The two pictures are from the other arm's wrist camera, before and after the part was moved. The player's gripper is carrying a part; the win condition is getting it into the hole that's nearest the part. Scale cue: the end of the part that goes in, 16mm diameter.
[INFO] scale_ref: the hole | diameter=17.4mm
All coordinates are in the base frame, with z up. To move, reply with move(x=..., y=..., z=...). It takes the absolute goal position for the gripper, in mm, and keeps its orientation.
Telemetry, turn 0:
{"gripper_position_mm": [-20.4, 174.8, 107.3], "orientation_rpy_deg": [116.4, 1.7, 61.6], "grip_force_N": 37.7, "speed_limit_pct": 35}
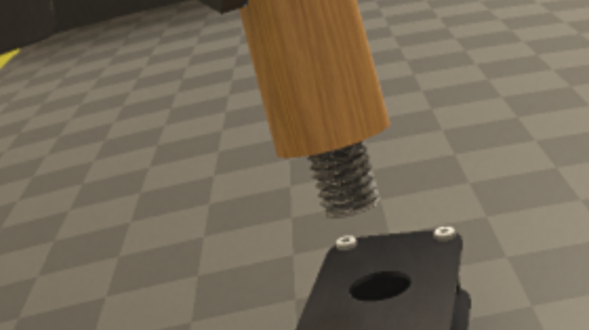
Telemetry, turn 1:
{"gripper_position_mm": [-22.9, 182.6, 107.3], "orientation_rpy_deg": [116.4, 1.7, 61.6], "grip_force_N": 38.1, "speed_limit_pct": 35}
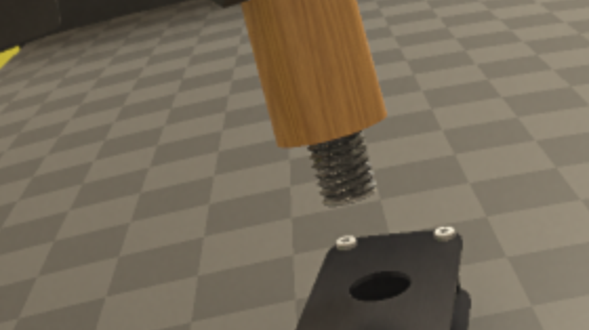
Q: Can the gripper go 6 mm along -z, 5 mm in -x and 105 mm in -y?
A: move(x=-27.9, y=77.6, z=101.3)
